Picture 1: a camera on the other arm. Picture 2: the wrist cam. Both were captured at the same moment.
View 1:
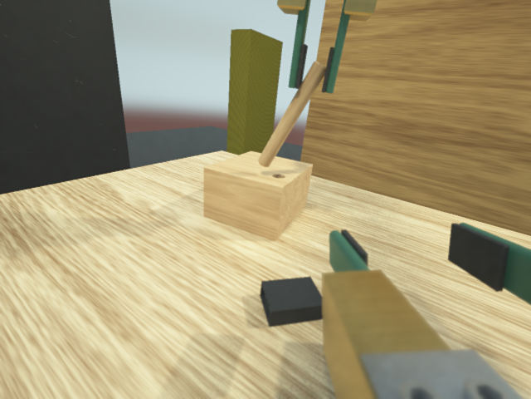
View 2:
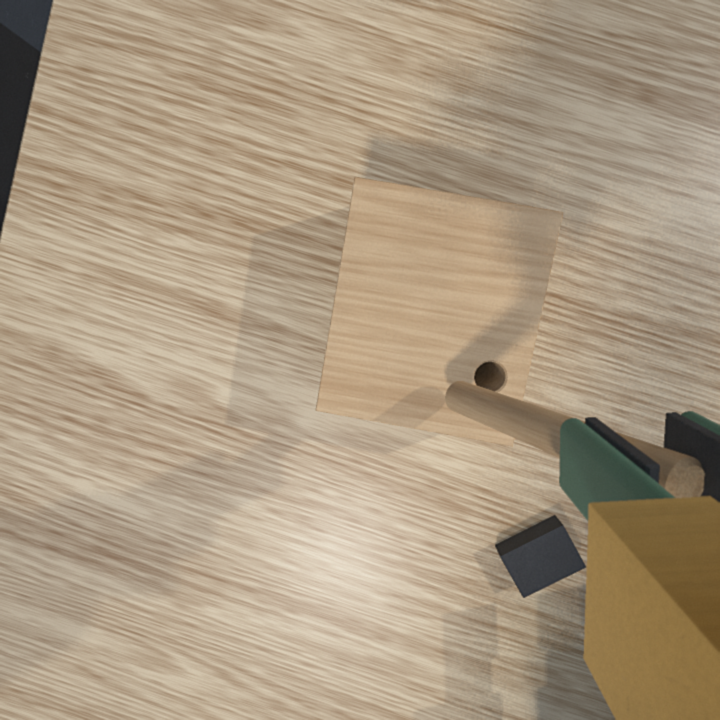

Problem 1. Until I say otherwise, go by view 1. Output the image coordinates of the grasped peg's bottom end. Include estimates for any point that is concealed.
x=263, y=164

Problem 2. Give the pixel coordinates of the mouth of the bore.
x=278, y=175

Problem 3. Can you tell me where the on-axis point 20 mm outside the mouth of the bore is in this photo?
x=281, y=149

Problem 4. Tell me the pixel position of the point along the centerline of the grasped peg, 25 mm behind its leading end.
x=279, y=135

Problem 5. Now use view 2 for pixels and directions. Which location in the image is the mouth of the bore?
x=490, y=377

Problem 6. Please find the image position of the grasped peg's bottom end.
x=456, y=395

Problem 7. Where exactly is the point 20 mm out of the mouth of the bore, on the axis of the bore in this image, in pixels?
x=504, y=387

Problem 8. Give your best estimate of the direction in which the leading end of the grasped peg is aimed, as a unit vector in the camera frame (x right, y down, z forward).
[-0.37, -0.15, 0.92]

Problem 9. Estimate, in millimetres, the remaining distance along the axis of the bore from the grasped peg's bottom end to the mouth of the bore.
8.4 mm

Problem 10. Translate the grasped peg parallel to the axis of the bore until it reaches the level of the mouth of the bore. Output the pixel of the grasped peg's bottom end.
x=453, y=390

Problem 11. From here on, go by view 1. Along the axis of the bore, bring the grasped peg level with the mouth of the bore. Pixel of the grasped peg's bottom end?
x=262, y=174

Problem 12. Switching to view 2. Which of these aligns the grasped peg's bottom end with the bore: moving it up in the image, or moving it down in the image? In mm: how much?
4.5 mm up

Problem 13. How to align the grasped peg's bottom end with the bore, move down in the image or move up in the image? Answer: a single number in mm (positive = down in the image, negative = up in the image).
-4.5

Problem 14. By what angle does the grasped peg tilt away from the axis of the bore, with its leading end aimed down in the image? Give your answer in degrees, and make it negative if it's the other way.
-2

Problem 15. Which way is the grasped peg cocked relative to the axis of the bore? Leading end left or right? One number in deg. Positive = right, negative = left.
-25
